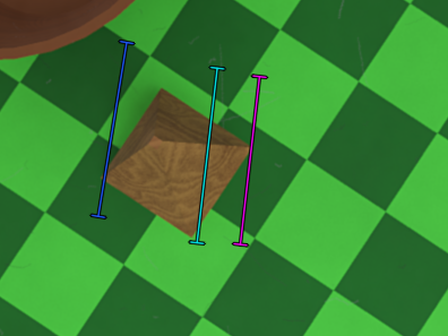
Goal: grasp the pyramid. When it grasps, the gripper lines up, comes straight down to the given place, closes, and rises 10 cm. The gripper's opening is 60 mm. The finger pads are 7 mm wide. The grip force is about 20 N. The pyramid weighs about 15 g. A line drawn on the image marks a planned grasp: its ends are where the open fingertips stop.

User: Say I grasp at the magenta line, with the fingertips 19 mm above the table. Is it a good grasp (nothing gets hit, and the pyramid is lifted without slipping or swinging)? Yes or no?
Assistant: No
